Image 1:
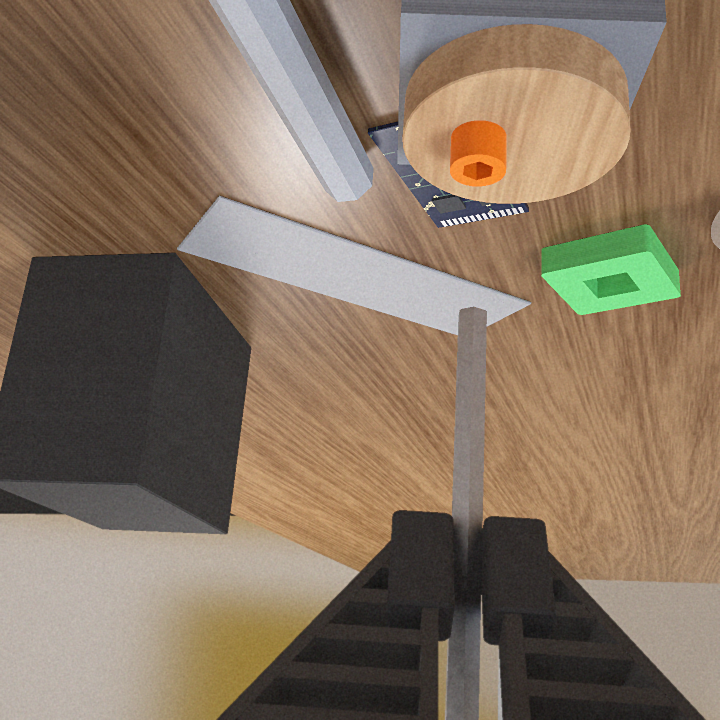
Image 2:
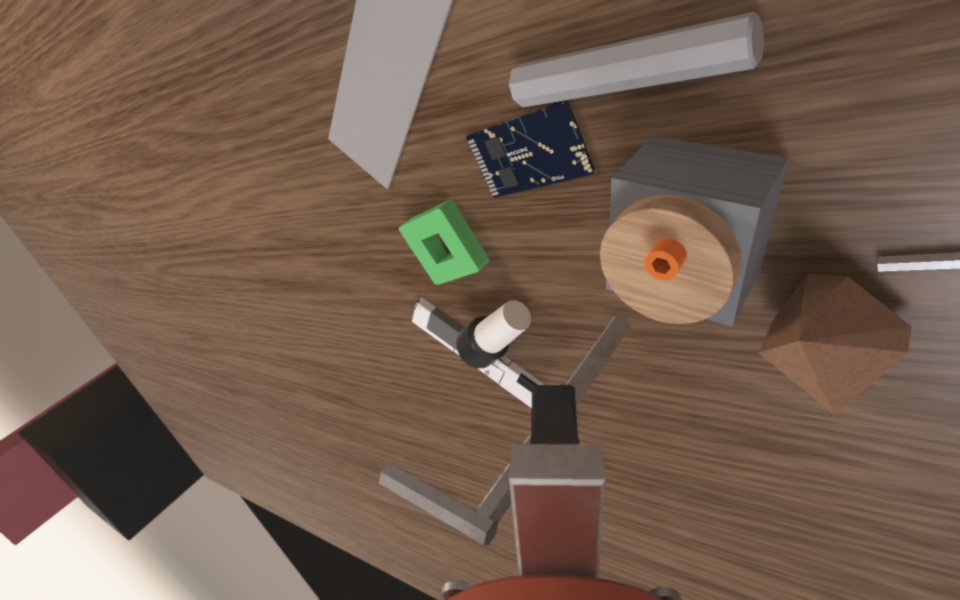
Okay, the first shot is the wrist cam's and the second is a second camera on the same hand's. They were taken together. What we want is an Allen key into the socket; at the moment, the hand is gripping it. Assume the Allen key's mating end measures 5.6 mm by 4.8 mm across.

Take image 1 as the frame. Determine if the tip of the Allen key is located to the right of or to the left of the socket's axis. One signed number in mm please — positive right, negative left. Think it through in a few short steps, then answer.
Tip at x=472, y=312, socket at x=477, y=171
Gap along the axis ≈ 30.0 mm
Pushed straight in, it lands at x=476, y=170
Its miss has a component of 1.6 px left
Scale that way ≈ 5.24 px/mm
Offset = 1.6 / 5.24 = 0.3 mm
Final answer: -0.3
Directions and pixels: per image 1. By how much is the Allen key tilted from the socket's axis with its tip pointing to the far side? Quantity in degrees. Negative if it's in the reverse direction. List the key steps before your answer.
Tip at x=472, y=312
50 mm back along its center line: x=464, y=598
If it were straight, that would be at x=465, y=598
The difference has a component of 0.0 px to the near side
At about 0.68 px/mm, that's 0.0 / 0.68 = 0.0 mm
Its rear end leans asin(0.0 / 50) = 0° that way
Final answer: 0
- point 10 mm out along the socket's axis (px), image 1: x=476, y=216
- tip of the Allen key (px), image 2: x=622, y=321
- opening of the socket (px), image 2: x=661, y=265
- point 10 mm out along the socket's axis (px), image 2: x=648, y=283
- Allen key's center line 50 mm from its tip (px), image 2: x=531, y=451
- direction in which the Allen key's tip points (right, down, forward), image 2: [0.55, -0.56, 0.62]
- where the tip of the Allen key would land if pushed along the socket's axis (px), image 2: x=661, y=265
